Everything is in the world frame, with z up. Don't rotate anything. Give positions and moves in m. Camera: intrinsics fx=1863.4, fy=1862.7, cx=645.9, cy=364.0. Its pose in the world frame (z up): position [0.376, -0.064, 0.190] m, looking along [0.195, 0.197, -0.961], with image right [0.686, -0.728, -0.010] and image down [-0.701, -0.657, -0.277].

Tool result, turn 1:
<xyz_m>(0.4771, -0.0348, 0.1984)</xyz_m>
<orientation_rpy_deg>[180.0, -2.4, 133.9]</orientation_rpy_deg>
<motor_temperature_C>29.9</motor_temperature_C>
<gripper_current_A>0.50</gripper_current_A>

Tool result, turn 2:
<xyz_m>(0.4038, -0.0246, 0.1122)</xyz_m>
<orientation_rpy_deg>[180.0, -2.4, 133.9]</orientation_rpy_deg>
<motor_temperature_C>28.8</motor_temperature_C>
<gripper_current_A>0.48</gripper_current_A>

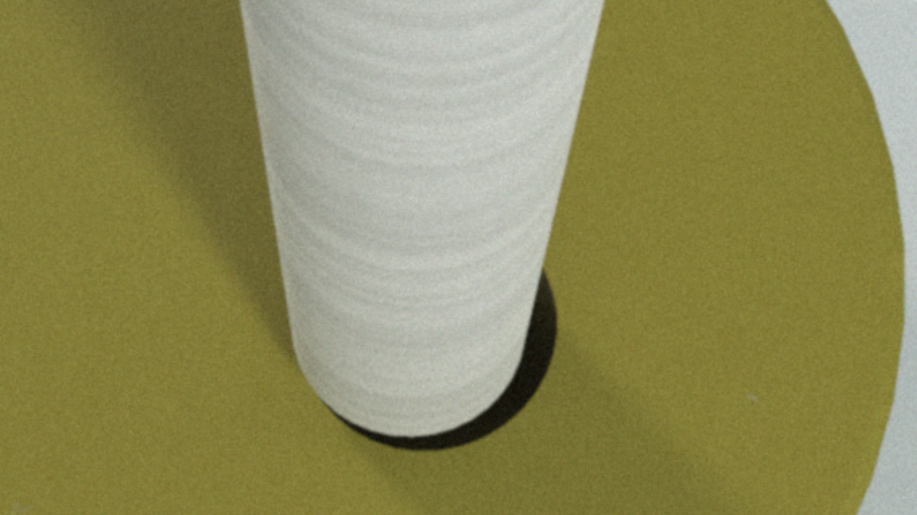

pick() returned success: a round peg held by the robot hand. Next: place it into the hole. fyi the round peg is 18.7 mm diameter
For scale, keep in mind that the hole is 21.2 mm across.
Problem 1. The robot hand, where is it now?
(0.4038, -0.0246, 0.1122)

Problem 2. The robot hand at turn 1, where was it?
(0.4771, -0.0348, 0.1984)

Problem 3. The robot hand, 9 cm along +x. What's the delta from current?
(0.0900, 0.0000, 0.0000)
